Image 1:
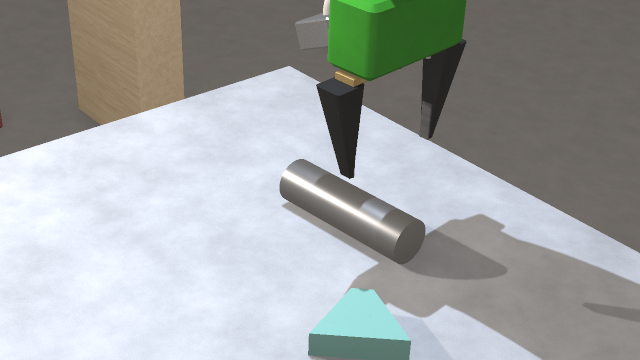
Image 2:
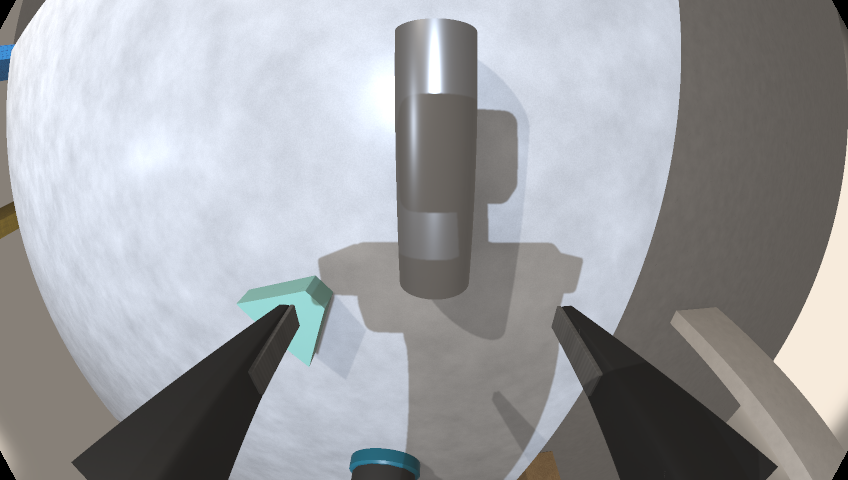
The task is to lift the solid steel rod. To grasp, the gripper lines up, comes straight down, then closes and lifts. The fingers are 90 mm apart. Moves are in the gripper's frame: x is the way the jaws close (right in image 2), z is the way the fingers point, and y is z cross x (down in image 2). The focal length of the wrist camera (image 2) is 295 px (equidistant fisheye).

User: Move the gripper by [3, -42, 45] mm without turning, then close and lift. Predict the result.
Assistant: The fingers miss it, and close on air.

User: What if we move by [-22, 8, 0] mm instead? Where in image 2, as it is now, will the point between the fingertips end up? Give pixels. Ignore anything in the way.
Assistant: [363, 336]

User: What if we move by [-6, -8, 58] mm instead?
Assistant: [413, 234]

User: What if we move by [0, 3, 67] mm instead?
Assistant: [426, 247]

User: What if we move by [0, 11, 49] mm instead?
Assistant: [425, 276]

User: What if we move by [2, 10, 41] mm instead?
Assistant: [430, 284]

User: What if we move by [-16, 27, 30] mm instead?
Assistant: [391, 326]

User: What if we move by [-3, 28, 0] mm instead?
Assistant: [417, 376]
